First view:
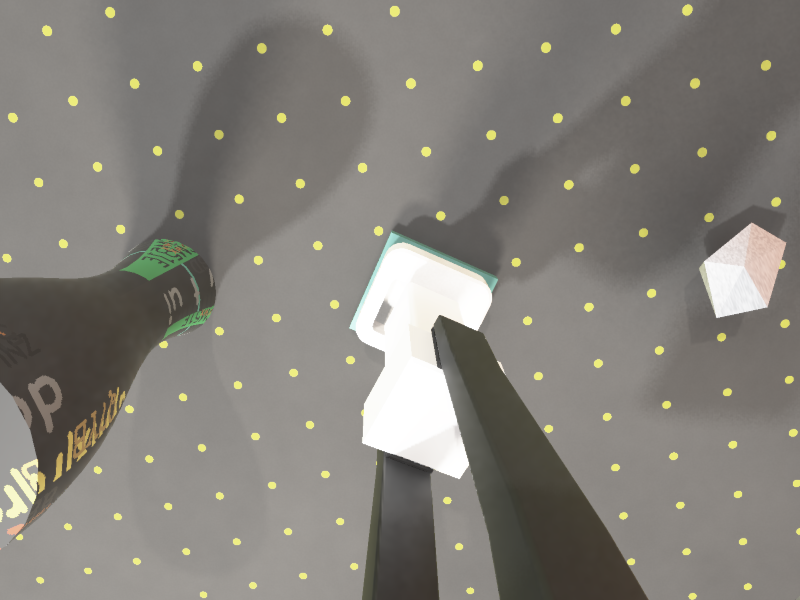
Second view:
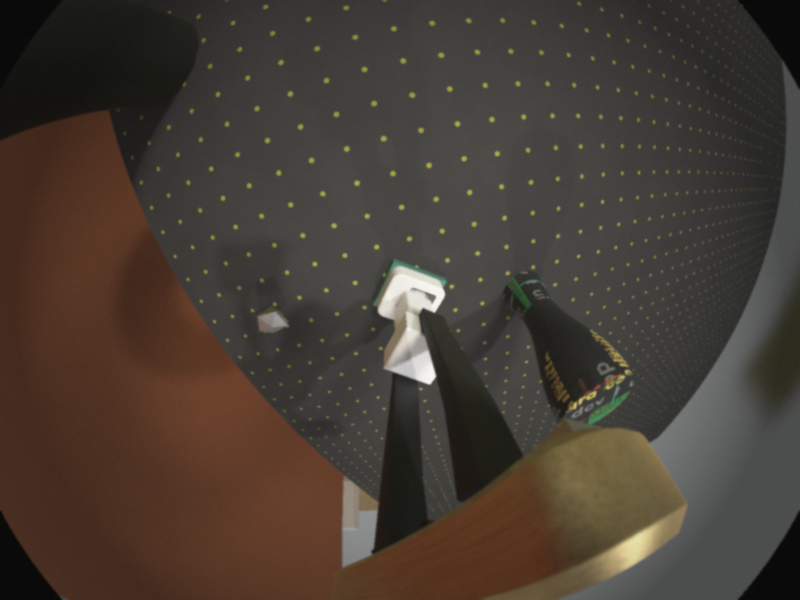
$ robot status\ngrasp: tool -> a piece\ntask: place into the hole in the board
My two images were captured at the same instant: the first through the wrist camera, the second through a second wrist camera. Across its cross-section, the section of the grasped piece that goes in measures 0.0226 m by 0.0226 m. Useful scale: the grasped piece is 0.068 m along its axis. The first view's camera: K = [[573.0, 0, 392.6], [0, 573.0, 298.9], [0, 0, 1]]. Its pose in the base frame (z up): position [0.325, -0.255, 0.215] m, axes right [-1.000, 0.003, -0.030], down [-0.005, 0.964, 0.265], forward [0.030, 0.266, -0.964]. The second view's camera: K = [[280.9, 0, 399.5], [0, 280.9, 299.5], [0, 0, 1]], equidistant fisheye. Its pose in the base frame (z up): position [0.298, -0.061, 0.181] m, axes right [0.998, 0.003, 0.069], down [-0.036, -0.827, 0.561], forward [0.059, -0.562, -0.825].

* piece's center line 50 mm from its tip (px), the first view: [432, 387]
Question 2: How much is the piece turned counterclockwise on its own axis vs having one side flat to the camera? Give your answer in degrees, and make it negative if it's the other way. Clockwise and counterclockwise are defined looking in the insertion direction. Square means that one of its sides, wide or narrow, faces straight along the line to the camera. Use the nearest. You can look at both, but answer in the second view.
-34
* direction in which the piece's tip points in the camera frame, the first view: [-0.02, -0.42, 0.91]
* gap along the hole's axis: 4 mm
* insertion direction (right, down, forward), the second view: [-0.07, -0.56, 0.82]
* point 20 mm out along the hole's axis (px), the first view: [408, 331]
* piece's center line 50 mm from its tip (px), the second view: [417, 342]
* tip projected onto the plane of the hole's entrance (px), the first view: [421, 312]
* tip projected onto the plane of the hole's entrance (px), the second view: [412, 304]
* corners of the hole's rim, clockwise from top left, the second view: [411, 286], [437, 295], [424, 317], [399, 309]
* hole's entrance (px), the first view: [408, 315]
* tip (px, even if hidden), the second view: [412, 307]
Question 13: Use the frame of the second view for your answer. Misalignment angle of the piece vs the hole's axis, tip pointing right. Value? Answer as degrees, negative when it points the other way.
1
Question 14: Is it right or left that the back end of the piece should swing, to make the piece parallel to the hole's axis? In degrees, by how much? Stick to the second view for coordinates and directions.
right, 1°
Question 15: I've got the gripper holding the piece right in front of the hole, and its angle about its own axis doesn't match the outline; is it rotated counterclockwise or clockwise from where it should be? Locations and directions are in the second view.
It's rotated 2° clockwise from where it should be.
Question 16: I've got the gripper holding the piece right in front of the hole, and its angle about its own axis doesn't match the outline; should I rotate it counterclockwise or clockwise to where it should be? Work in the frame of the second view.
Rotate it 2° counterclockwise.
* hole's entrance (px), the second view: [418, 302]
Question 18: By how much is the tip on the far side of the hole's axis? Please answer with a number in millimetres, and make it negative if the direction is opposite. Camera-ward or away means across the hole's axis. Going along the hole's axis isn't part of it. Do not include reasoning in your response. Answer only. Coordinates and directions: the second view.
0
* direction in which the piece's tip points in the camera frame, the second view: [-0.02, -0.42, 0.91]
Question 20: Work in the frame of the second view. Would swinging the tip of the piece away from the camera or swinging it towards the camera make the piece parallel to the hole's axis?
towards
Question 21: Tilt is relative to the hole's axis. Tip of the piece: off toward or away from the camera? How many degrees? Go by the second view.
Away, 10°
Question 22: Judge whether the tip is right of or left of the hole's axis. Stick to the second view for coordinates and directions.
left
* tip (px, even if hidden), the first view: [421, 315]
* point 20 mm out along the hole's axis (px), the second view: [421, 317]
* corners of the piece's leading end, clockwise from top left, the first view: [409, 282], [457, 303], [432, 346], [385, 326]
